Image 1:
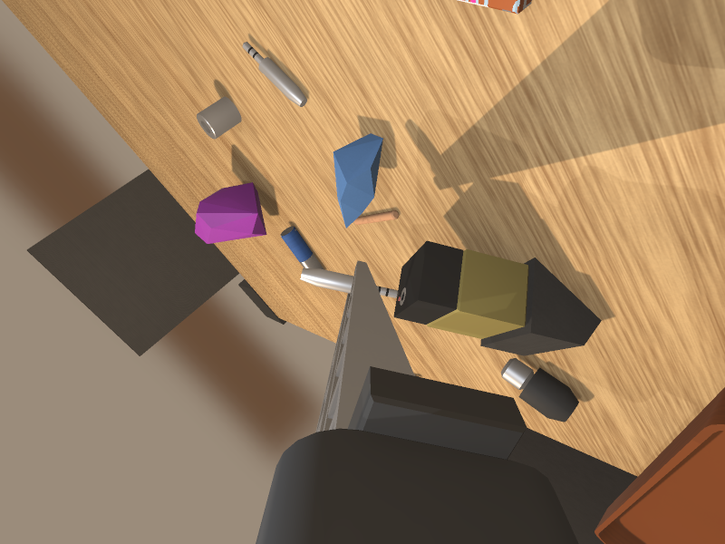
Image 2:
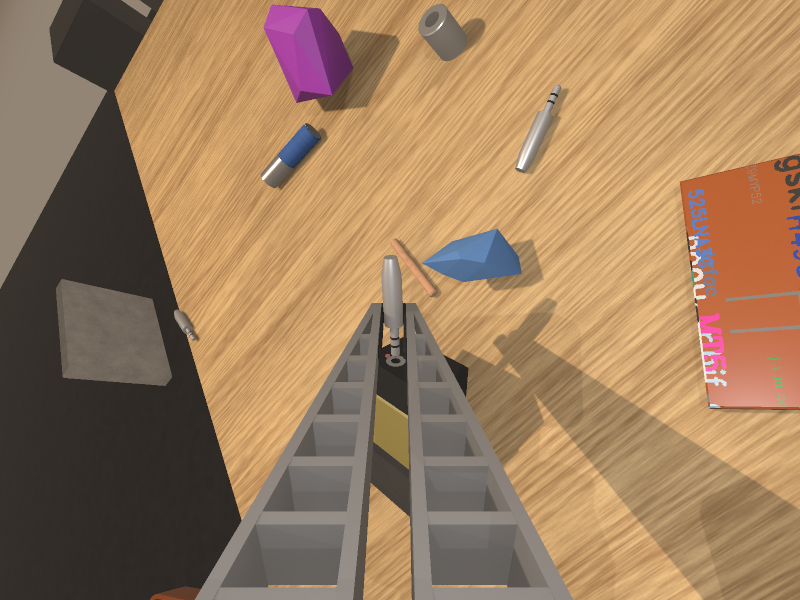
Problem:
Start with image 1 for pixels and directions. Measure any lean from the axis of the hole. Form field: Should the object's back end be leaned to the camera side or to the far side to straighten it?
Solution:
The back end should be leaned 2° to the camera side.

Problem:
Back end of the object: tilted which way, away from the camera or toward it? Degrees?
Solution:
Away from the camera, 2°
